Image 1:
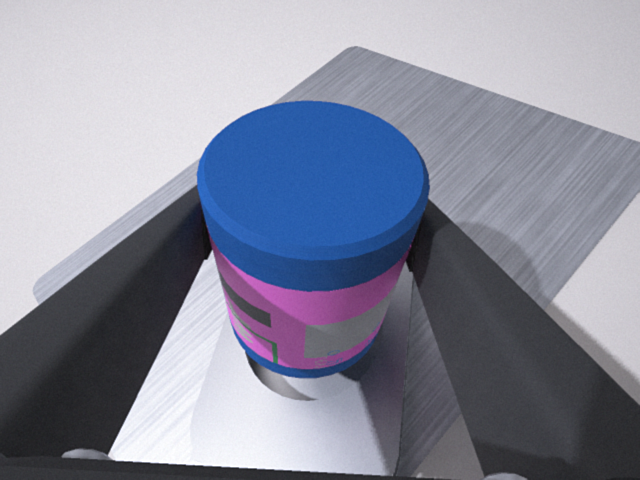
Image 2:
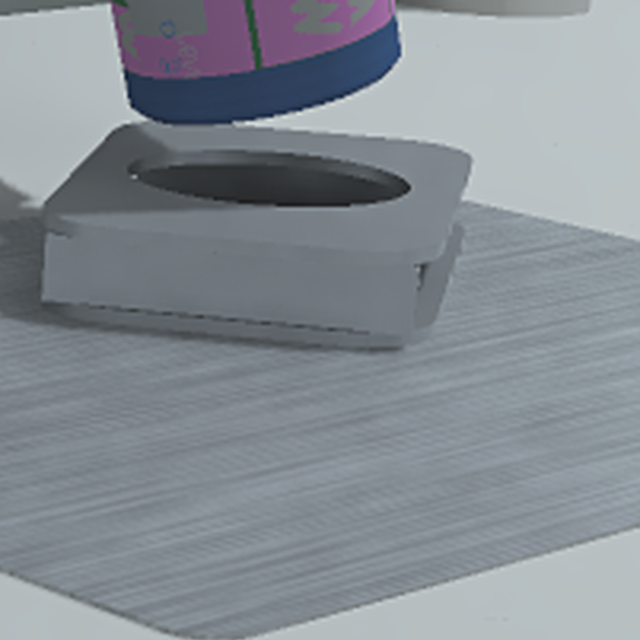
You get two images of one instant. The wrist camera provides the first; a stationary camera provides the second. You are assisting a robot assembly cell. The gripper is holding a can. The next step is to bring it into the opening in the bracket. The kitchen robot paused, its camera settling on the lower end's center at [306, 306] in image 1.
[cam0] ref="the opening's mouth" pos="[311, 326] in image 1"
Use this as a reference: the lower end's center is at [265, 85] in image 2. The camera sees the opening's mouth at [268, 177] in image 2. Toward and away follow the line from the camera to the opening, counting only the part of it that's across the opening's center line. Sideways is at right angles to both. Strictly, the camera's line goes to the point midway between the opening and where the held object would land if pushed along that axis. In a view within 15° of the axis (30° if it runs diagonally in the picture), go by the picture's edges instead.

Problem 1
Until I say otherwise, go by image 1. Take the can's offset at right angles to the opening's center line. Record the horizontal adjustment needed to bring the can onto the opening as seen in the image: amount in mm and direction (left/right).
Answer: 2.0 mm left

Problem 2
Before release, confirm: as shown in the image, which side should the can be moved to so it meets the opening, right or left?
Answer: Left

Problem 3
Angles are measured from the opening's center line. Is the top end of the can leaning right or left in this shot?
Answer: Right.

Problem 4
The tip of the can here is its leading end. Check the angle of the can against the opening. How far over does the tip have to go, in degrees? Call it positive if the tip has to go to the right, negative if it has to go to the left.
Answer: +15°
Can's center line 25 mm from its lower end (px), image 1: [308, 267]
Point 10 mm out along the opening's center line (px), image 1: [305, 316]
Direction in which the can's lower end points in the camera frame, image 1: [-0.04, 0.63, 0.78]
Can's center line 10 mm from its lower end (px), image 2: [258, 37]
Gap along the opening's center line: 18.9 mm
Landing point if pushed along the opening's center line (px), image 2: [258, 177]
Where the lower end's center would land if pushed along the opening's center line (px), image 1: [316, 326]
